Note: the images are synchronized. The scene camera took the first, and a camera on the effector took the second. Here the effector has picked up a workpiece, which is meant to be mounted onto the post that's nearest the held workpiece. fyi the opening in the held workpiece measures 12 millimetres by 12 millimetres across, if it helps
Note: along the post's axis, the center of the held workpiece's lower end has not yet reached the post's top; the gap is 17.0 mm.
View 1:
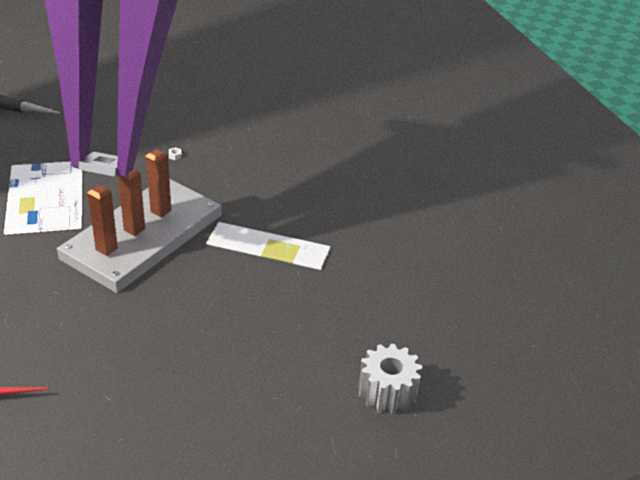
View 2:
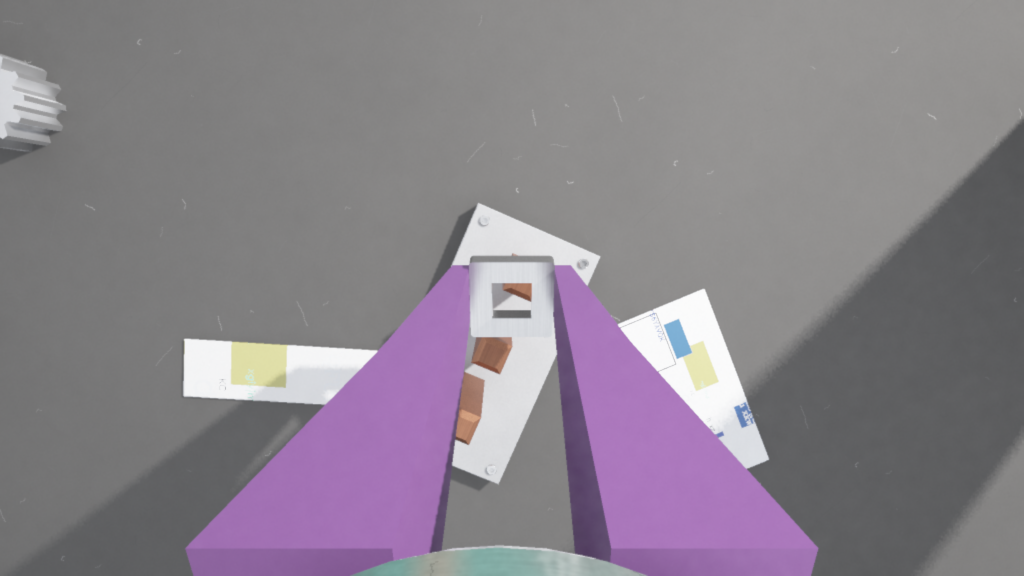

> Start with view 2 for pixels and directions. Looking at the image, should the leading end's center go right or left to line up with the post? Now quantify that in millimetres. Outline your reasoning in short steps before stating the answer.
Leading end at (511, 292), post at (524, 282)
Gap along the axis ≈ 17.0 mm
Pushed straight on, it lands at (510, 286)
Its miss has a component of 13.1 px left
Scale that way ≈ 2.97 px/mm
Offset = 13.1 / 2.97 = 4.4 mm
Final answer: Right, 4.4 mm

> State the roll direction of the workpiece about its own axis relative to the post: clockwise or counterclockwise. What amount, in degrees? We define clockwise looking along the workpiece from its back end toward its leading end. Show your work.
Across its leading end, its midline runs from (471, 292) to (552, 292)
Matched to the post, that would run from (474, 277) to (548, 307)
So it's rolled about 24° counterclockwise
Final answer: Counterclockwise, 24°

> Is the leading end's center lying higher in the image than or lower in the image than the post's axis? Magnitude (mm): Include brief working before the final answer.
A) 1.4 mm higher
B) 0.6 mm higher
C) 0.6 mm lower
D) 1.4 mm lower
Leading end at (511, 292), post at (524, 282)
Gap along the axis ≈ 17.0 mm
Pushed straight on, it lands at (510, 286)
Its miss has a component of 4.2 px down in the image
Scale that way ≈ 2.95 px/mm
Offset = 4.2 / 2.95 = 1.4 mm
Final answer: D

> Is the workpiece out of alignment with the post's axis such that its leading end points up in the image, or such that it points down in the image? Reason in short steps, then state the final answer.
Leading end at (511, 292)
10 mm back along its center line: (511, 307)
If it were straight, that would be at (512, 296)
The difference has a component of 11.2 px down in the image
At about 3.38 px/mm, that's 11.2 / 3.38 = 3.3 mm
Its back end leans asin(3.3 / 10) = 19° that way, so its leading end points up in the image
Final answer: Up
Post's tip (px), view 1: (99, 189)
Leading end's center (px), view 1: (103, 168)
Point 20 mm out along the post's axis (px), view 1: (96, 164)
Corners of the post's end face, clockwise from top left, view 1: (91, 189), (99, 185), (106, 189), (99, 193)
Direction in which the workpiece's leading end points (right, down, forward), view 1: [-0.14, 0.93, 0.35]
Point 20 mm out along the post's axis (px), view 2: (526, 289)
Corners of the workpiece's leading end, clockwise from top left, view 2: (469, 254), (553, 255), (551, 328), (472, 328)
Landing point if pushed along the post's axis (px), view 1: (106, 189)

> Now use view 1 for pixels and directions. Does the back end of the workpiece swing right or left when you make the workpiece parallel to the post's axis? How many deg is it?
Left, 9°

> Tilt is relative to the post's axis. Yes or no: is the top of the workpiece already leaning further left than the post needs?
no
